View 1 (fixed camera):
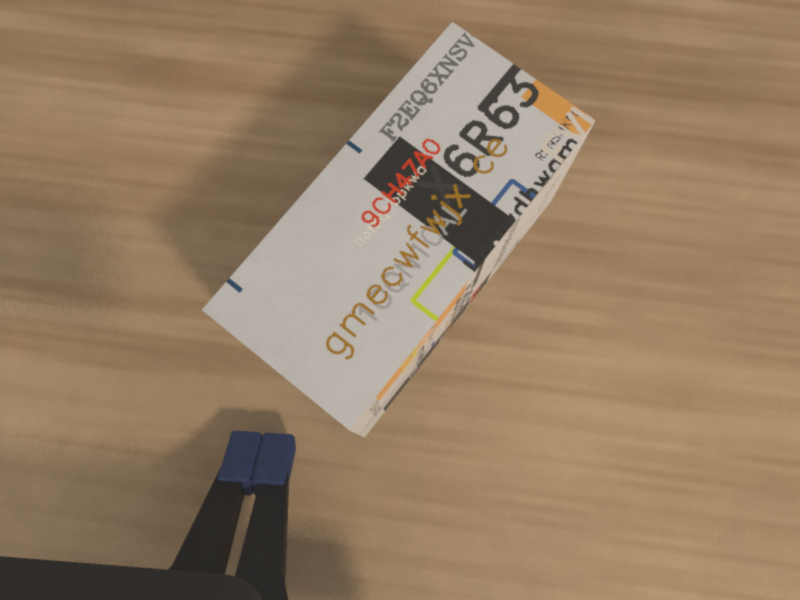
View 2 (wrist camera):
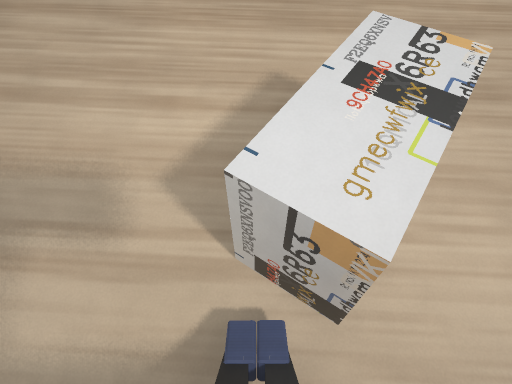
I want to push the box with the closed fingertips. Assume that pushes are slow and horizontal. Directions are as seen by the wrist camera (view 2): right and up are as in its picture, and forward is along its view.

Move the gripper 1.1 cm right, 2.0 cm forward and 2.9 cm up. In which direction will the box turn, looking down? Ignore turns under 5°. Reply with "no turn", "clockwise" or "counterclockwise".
clockwise
